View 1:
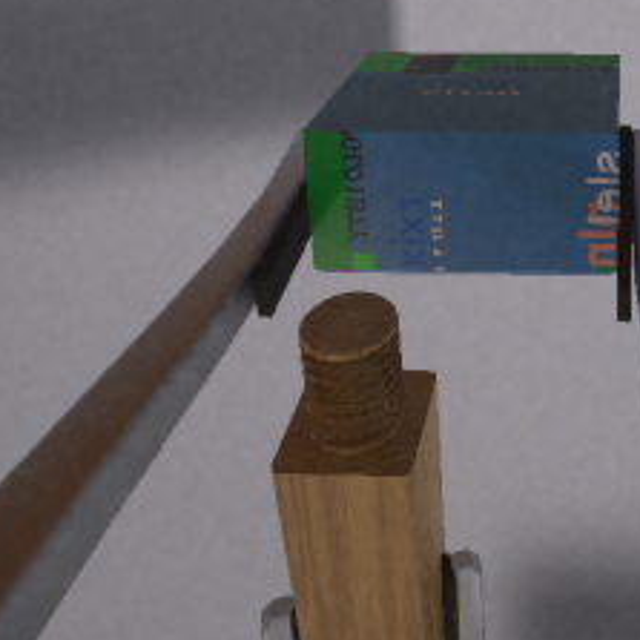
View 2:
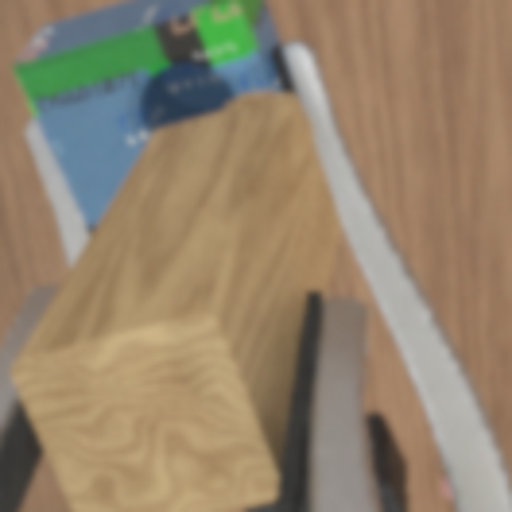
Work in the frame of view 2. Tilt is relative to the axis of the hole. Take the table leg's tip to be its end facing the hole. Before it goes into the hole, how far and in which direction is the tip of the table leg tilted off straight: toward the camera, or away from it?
5.2° away from the camera
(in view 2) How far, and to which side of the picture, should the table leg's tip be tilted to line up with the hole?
3.1° to the left
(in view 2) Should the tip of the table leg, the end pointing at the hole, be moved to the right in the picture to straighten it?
No
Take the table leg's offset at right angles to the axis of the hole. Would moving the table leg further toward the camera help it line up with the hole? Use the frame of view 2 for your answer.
No
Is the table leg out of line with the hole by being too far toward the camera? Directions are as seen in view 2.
Yes
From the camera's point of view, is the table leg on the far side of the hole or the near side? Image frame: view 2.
The near side
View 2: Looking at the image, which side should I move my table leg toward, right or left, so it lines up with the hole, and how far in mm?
Left, 13.5 mm
